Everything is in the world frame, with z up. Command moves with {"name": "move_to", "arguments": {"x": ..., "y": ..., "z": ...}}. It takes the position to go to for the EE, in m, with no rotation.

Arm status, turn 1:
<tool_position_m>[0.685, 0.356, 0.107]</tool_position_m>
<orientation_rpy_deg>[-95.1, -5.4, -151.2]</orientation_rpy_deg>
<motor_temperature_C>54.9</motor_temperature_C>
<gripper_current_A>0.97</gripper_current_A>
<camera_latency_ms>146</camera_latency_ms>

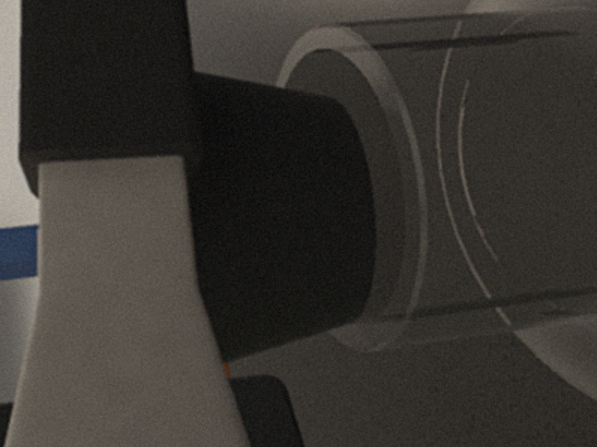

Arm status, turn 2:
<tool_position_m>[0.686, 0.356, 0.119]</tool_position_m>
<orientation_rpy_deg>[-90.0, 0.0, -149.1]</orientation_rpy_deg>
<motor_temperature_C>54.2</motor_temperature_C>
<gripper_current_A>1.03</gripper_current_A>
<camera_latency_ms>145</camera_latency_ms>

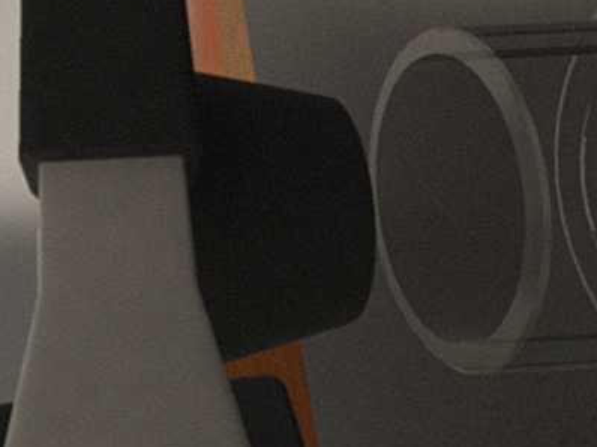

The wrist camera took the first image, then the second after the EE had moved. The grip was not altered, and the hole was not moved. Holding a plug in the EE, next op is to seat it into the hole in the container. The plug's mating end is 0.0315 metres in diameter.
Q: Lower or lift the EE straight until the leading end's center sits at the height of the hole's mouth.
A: {"name": "move_to", "arguments": {"x": 0.686, "y": 0.356, "z": 0.107}}
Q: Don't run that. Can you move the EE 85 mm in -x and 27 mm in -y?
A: {"name": "move_to", "arguments": {"x": 0.601, "y": 0.329, "z": 0.119}}
